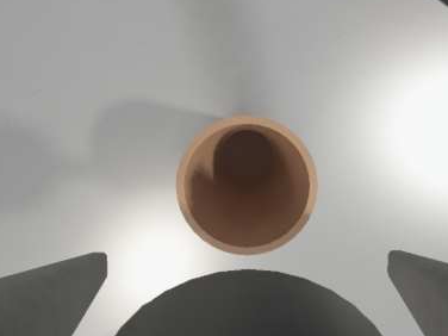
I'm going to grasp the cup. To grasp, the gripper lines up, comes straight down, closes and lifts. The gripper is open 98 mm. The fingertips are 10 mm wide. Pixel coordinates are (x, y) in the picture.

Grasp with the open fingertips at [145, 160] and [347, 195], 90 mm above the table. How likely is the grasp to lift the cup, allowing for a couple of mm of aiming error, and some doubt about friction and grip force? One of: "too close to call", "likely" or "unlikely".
likely
